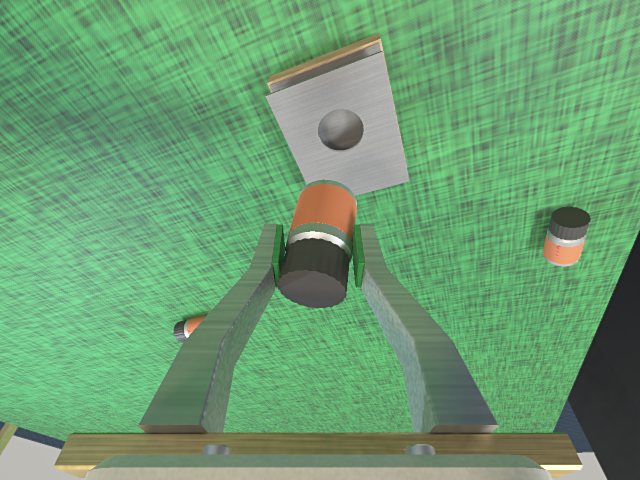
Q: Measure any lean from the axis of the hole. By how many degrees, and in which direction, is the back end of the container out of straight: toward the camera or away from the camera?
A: 4°, away from the camera
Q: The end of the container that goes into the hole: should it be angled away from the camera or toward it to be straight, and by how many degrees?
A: Away from the camera, 4°
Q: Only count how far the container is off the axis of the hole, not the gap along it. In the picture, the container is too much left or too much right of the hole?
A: Too much left
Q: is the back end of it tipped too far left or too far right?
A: left
